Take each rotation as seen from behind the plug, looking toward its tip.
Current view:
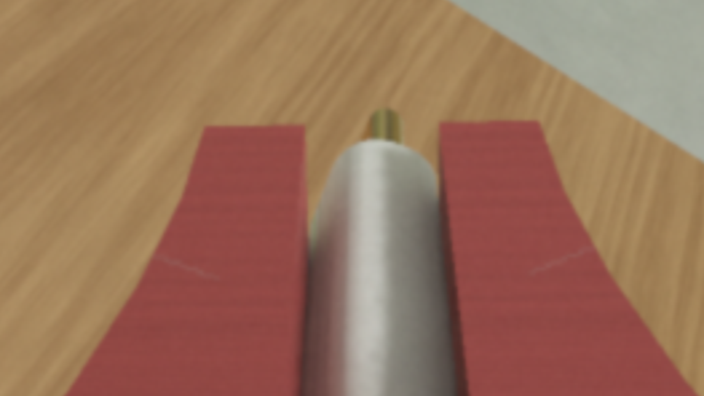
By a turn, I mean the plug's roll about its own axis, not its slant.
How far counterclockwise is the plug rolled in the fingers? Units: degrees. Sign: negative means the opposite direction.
-20
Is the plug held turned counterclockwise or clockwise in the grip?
Clockwise
